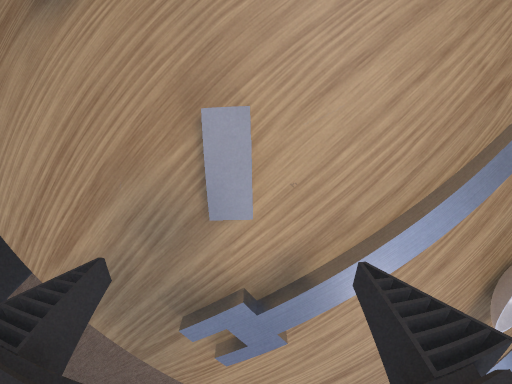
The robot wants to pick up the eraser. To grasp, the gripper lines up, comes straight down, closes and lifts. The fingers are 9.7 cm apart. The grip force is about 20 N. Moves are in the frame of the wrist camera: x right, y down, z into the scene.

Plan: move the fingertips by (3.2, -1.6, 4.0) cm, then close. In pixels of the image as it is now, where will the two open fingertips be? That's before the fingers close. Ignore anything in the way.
(202, 222) and (383, 220)

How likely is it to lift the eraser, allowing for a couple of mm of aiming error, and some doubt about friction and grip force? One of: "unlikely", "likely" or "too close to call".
unlikely

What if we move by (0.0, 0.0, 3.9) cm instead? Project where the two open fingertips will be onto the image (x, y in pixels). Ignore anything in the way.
(145, 250) and (328, 251)

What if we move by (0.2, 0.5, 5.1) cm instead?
(157, 254) and (325, 256)

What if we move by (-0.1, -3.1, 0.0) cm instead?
(102, 193) and (357, 193)

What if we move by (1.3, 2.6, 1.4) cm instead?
(155, 316) and (364, 314)
